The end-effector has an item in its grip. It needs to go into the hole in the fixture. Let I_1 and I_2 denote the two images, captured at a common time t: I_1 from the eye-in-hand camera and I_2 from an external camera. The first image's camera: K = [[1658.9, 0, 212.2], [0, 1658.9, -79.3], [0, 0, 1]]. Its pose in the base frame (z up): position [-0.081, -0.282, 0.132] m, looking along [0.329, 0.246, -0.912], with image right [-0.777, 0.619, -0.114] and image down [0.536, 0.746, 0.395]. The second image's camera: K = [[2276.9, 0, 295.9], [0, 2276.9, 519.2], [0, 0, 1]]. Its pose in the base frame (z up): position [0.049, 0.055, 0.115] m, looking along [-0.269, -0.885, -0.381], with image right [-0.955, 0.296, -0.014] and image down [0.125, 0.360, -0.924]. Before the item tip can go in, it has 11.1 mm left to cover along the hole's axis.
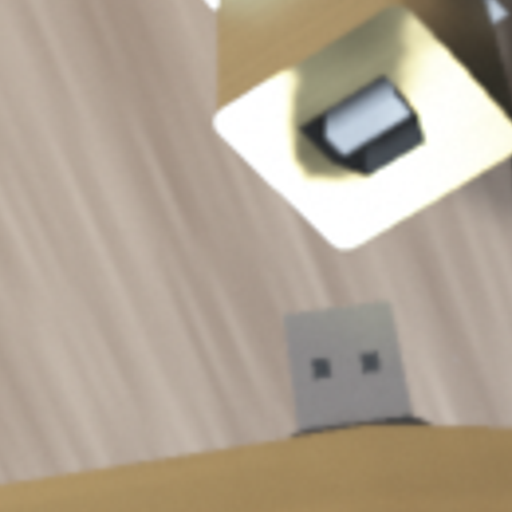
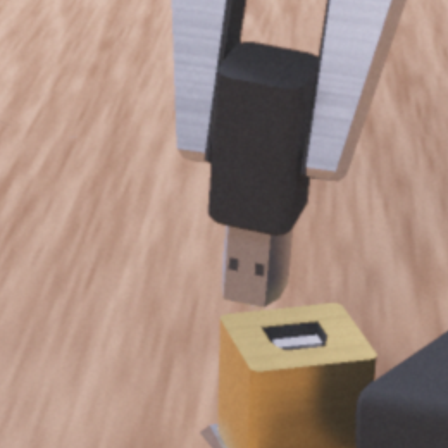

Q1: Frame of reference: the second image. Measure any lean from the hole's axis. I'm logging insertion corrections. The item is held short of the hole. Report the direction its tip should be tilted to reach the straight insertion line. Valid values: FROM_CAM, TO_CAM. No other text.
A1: TO_CAM
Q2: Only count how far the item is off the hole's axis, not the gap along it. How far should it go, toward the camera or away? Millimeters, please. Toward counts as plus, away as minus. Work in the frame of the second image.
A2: -9.2 mm
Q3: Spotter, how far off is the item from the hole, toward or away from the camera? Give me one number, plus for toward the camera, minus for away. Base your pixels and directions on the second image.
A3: +9.2 mm
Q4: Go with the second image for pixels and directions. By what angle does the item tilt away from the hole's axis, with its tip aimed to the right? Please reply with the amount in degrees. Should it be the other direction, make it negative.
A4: -2
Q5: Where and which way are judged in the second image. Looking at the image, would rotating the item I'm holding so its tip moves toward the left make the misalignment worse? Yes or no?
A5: Yes
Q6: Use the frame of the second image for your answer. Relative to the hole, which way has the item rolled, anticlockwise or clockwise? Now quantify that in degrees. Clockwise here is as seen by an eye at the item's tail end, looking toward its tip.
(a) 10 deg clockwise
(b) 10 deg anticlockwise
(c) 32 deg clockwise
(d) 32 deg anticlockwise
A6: c
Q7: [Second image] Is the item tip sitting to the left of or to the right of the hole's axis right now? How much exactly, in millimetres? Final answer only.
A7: left, 6.4 mm
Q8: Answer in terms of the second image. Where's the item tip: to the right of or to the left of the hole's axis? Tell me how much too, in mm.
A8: left, 6.4 mm
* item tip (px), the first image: (339,338)
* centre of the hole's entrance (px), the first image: (369,131)
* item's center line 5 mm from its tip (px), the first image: (348,391)
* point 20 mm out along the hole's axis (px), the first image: (391,317)
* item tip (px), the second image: (251,291)
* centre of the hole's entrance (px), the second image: (297,336)
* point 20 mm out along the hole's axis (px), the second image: (303,202)
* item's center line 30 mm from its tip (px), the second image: (268,83)
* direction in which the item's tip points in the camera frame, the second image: [-0.08, 0.80, 0.59]
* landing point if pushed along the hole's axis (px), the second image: (249,365)
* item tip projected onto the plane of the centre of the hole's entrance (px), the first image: (331,237)
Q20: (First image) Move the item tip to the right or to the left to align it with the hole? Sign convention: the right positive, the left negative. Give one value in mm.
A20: 3.9
